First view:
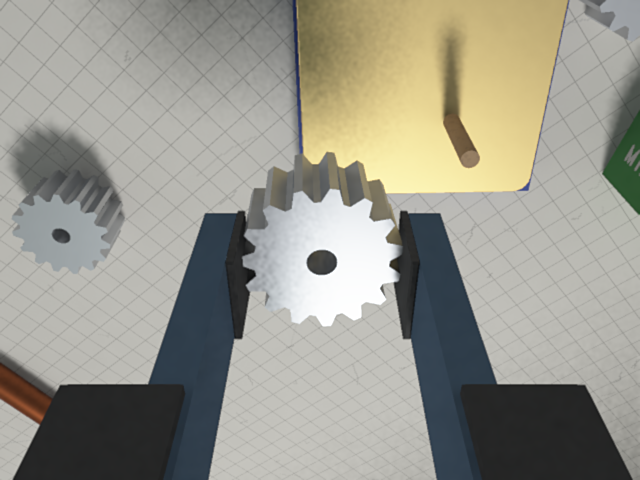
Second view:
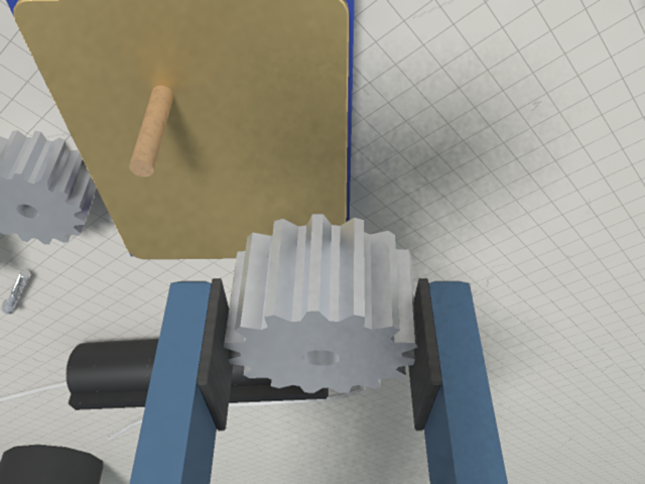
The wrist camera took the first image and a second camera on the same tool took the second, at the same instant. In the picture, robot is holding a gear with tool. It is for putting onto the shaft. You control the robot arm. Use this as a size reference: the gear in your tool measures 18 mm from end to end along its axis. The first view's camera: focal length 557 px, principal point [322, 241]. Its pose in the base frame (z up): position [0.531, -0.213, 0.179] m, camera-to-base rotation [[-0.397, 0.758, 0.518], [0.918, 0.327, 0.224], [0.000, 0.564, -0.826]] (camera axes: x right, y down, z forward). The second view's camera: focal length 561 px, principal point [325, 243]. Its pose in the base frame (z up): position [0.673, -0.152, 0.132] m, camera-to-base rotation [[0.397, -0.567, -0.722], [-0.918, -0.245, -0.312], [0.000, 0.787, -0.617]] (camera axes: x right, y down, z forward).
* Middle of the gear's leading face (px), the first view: [319, 218]
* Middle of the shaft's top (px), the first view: [470, 159]
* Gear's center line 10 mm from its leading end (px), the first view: [320, 241]
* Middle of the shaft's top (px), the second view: [141, 168]
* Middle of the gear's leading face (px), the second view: [324, 268]
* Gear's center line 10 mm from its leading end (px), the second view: [322, 315]
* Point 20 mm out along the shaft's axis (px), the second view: [121, 238]
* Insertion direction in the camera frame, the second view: [0.00, -0.79, 0.62]
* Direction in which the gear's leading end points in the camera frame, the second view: [0.03, -0.81, 0.58]
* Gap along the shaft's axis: 28 mm
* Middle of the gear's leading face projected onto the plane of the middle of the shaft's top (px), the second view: [324, 164]
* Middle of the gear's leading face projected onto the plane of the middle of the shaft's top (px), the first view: [320, 163]
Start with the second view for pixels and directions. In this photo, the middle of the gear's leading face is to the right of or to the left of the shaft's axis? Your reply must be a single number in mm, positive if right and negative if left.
39
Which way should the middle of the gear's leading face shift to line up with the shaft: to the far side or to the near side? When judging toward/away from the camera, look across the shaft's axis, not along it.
Far side
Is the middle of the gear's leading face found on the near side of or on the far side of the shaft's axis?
Near side
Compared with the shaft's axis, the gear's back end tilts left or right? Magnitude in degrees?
Left, 1.1 degrees
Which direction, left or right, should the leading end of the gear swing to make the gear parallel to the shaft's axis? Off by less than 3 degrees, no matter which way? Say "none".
none
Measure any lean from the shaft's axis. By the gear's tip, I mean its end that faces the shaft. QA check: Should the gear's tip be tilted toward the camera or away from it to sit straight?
The tip should be tilted 3.1° away from the camera.
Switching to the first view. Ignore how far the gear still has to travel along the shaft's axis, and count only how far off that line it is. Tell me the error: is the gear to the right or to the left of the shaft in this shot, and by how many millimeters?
To the left, 39 millimeters
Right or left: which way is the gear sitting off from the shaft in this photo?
left
